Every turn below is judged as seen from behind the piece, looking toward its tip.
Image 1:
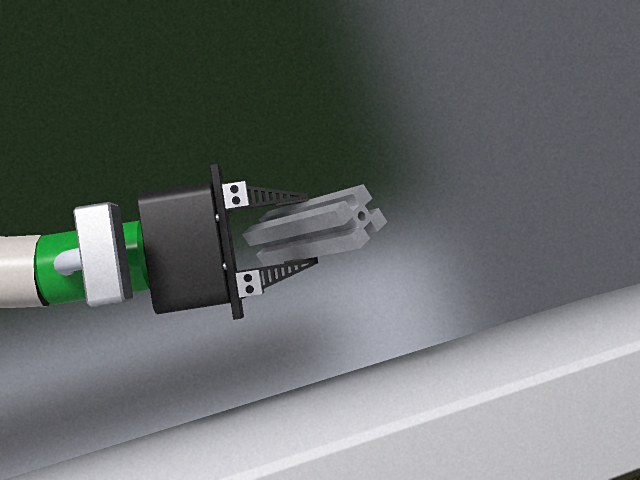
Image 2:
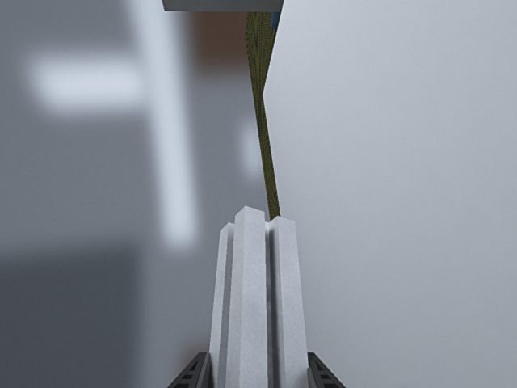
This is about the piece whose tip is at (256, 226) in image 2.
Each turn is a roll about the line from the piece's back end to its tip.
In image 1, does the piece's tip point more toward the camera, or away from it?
toward

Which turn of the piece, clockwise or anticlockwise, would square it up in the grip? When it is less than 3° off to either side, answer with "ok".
anticlockwise

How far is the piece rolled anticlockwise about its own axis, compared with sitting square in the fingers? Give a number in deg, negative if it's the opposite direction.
-30
